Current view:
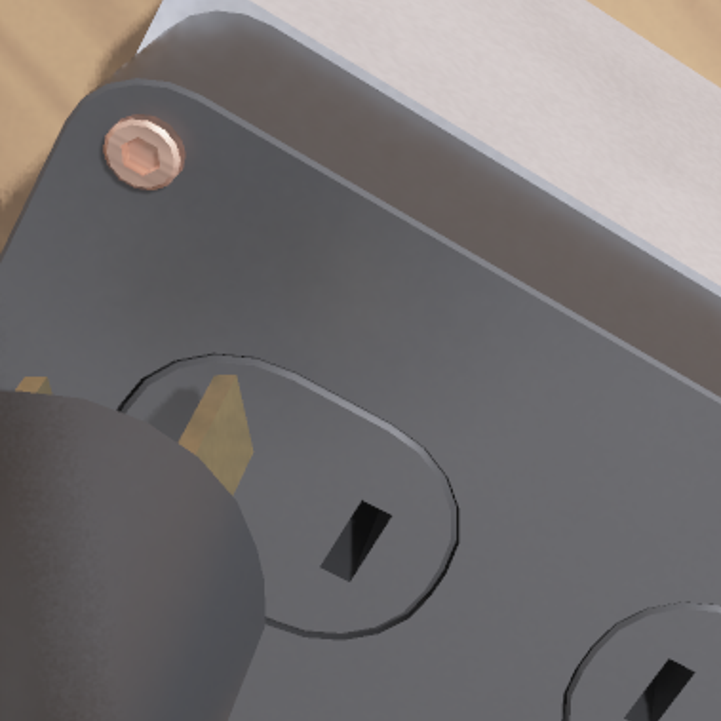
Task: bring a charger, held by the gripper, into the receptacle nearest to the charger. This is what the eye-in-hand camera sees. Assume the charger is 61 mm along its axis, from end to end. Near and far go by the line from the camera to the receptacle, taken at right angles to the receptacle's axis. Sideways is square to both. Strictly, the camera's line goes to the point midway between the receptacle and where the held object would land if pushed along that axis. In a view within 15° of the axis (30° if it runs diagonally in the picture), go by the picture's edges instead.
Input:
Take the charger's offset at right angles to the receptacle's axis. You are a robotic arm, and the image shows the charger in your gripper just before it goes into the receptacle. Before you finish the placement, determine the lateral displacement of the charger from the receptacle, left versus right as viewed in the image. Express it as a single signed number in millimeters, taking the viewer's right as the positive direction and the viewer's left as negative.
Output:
-11.6 mm
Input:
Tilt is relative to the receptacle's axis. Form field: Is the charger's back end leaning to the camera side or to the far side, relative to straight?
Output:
The back end leans 4° to the far side.
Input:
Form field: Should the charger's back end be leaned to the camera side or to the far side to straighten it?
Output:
The back end should be leaned 4° to the camera side.
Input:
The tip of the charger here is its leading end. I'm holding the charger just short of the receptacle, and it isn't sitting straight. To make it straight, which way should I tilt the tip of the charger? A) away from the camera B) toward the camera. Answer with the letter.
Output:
A
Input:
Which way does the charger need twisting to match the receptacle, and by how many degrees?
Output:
Clockwise, 34°
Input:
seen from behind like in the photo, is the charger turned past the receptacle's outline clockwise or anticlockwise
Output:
anticlockwise
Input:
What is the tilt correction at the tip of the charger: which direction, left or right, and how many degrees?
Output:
Right, 3°
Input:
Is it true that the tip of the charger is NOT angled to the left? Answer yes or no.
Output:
no
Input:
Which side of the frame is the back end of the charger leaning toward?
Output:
Right
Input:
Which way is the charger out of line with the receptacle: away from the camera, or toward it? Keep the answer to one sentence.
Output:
It is out of line toward the camera.
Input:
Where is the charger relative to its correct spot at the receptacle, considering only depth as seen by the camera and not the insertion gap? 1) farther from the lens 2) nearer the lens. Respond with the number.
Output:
2
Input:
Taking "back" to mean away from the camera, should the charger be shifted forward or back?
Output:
back
